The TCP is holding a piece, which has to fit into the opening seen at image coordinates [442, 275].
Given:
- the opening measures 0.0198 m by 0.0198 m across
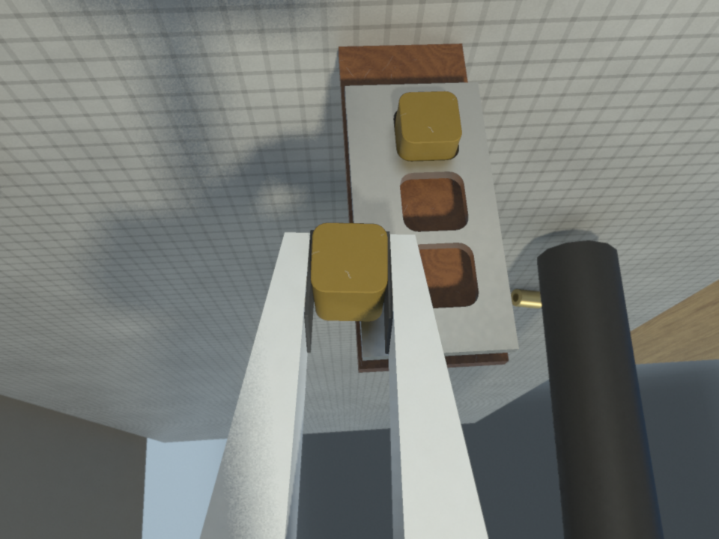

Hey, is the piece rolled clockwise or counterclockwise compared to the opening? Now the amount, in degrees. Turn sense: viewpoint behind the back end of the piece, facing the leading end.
4° clockwise
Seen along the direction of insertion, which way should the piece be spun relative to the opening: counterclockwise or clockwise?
It should be spun counterclockwise.
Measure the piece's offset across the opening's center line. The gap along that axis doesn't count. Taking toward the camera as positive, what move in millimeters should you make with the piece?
-14.8 mm
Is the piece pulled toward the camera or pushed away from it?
pulled
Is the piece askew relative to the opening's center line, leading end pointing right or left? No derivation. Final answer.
Right
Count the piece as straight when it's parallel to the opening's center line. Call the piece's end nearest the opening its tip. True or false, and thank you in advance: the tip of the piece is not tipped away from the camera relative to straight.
True
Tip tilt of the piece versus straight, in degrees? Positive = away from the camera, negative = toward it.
-2°
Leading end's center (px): (349, 289)
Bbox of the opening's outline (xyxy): [405, 241, 480, 309]
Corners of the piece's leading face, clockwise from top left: (317, 258), (382, 259), (382, 321), (314, 320)
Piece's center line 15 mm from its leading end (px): (349, 268)
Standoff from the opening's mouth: 7.6 mm
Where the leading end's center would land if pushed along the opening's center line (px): (348, 298)
